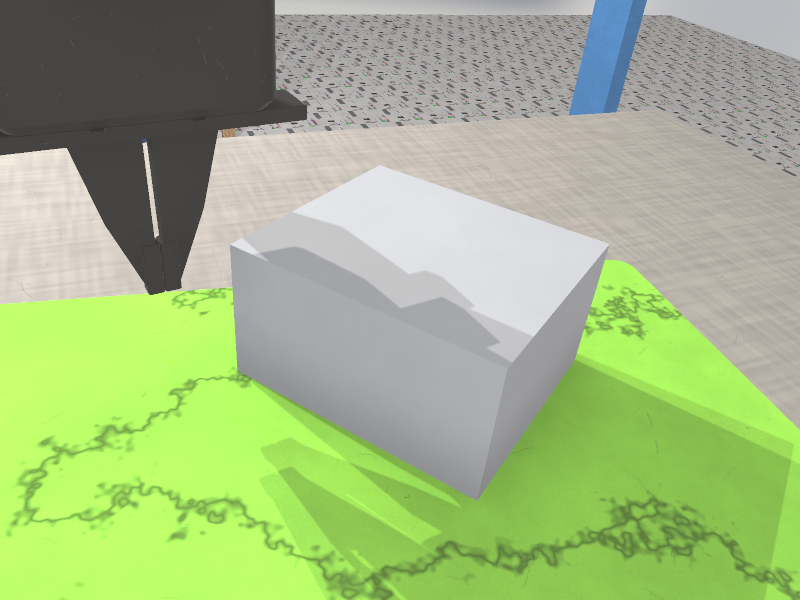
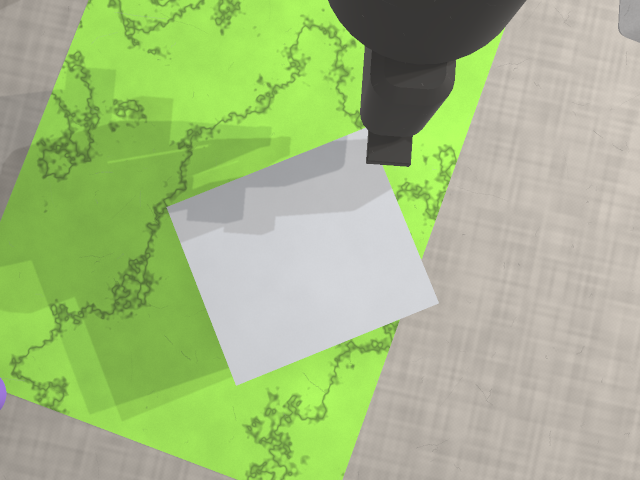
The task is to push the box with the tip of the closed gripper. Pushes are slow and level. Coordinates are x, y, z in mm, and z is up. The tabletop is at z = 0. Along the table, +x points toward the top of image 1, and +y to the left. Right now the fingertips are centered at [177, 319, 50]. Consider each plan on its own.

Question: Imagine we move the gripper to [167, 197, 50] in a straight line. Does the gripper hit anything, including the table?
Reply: Yes

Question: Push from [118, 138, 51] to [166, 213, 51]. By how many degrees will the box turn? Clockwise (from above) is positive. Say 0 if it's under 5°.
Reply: 23

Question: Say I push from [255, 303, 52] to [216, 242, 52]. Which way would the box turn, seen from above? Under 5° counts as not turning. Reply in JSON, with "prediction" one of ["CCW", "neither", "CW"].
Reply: {"prediction": "neither"}
